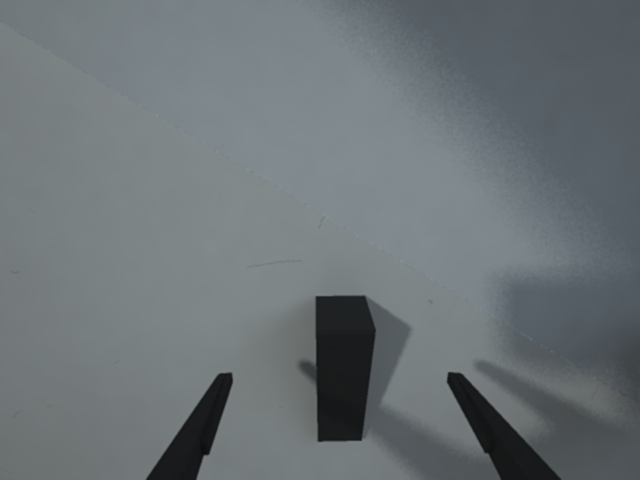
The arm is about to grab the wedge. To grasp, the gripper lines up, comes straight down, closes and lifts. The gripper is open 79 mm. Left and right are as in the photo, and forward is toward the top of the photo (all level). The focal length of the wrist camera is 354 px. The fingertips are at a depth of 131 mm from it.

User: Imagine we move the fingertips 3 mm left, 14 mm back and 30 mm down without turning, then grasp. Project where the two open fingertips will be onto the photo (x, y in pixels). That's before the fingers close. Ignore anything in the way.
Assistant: [242, 360] and [413, 360]

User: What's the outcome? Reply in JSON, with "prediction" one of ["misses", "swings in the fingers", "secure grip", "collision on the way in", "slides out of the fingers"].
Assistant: {"prediction": "secure grip"}

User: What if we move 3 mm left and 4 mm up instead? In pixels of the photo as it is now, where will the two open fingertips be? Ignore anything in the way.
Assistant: [221, 384] and [442, 383]

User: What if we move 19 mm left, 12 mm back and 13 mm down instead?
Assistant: [195, 381] and [385, 381]

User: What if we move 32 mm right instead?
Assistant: [321, 375] and [532, 374]

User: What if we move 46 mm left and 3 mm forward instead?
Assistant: [104, 371] and [322, 371]

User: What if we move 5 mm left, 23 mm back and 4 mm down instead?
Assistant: [225, 420] and [423, 420]
